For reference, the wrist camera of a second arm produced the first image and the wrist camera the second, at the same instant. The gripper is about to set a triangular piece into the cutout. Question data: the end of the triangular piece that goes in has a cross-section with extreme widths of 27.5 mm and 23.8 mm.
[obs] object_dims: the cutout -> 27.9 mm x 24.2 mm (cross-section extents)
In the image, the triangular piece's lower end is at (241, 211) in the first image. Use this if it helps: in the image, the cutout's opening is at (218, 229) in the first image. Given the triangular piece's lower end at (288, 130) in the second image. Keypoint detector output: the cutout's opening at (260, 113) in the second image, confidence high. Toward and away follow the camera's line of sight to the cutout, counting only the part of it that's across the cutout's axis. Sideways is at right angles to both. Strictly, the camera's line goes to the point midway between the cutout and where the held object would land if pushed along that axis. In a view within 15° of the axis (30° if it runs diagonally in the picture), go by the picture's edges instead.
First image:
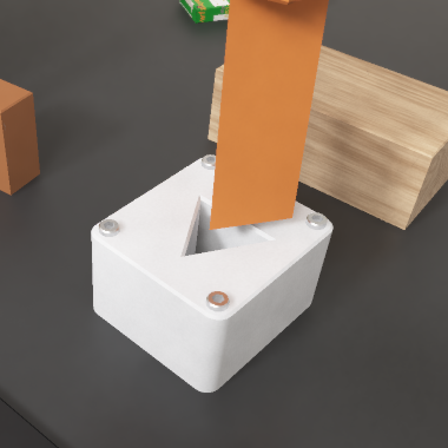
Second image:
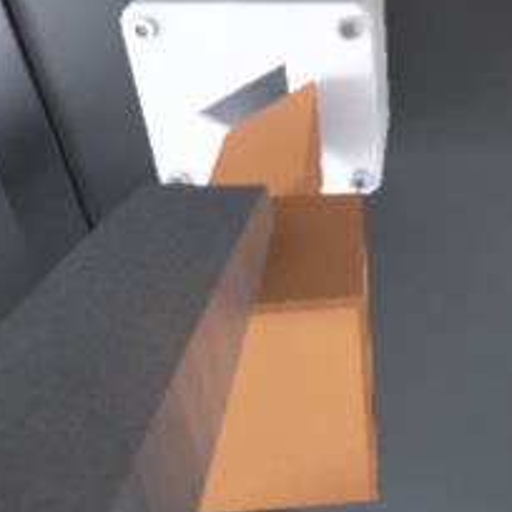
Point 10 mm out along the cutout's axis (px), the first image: (222, 204)
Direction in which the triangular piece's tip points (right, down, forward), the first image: [-0.02, 0.81, 0.59]
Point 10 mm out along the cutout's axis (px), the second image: (252, 133)
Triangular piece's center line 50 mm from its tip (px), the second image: (269, 232)
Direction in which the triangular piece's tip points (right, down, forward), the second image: [-0.09, -0.45, 0.89]
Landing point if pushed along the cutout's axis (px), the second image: (291, 121)
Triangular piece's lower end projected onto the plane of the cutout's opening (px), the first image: (239, 221)
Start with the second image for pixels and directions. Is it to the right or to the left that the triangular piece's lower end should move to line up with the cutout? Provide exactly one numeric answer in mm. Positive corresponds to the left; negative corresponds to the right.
7.9
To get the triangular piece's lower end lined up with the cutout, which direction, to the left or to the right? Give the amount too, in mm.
Left, 7.9 mm
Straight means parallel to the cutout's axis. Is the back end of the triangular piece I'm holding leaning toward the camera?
Yes.
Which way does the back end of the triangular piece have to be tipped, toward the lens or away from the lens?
Away from the lens
